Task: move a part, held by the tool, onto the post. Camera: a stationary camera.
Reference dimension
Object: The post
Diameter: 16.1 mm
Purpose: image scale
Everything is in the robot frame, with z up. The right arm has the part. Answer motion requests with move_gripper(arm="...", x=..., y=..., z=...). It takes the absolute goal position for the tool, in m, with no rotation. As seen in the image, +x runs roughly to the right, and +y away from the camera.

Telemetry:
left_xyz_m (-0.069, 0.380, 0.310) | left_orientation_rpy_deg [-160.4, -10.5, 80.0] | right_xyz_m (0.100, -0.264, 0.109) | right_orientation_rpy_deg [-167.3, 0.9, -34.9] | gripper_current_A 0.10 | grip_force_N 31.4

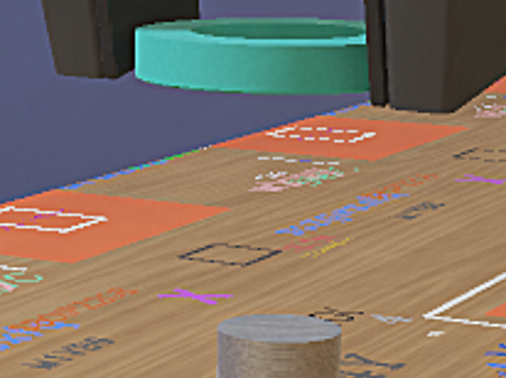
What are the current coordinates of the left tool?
(-0.069, 0.380, 0.310)

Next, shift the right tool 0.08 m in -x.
move_gripper(arm="right", x=0.020, y=-0.264, z=0.109)
